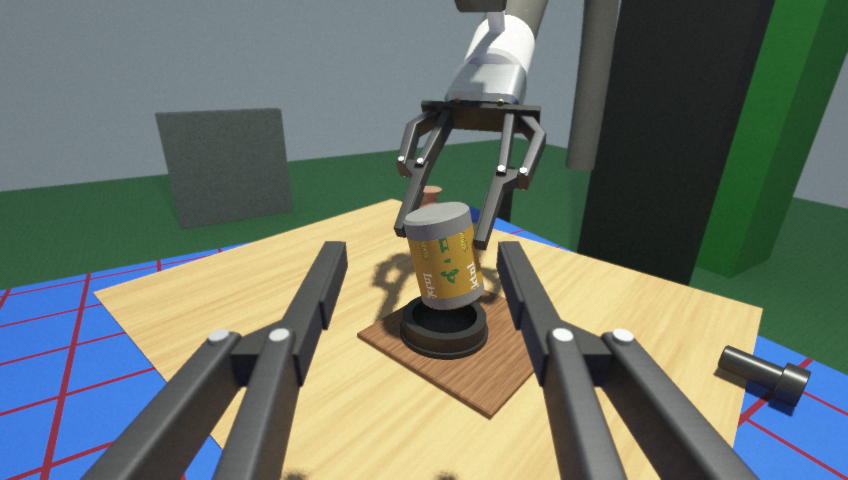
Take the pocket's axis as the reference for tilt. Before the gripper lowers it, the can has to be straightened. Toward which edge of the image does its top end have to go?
Right
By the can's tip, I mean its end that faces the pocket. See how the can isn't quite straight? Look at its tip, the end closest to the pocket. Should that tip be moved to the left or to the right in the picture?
Left
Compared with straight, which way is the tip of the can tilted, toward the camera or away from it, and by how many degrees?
Toward the camera, 5°
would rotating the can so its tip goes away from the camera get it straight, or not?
yes
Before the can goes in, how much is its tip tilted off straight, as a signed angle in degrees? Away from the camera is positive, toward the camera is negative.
-5°
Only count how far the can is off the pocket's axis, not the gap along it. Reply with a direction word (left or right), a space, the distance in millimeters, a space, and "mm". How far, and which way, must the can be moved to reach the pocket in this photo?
left 5.7 mm
